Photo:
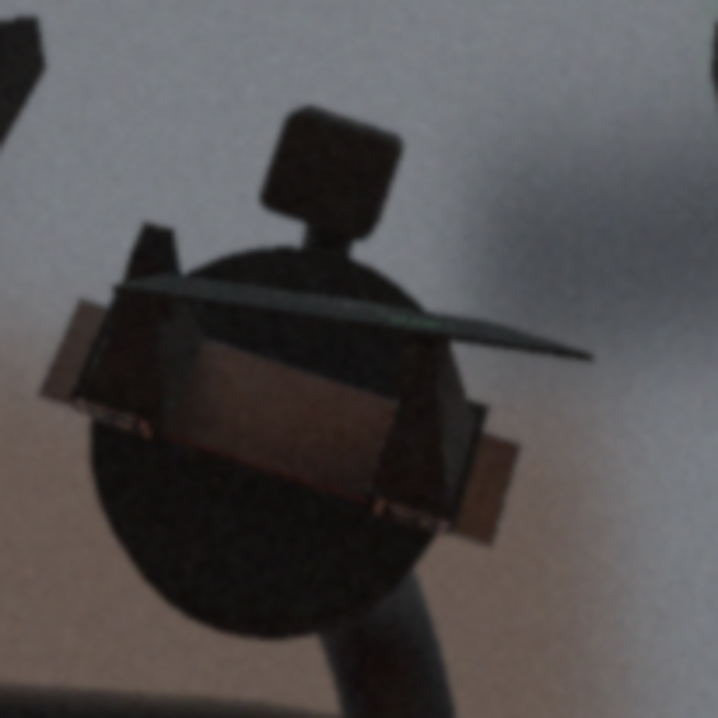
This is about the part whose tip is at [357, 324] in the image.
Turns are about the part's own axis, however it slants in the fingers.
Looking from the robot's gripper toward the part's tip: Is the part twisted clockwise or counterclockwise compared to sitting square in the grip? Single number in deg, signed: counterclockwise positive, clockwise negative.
-10
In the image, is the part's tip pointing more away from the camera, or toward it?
Toward
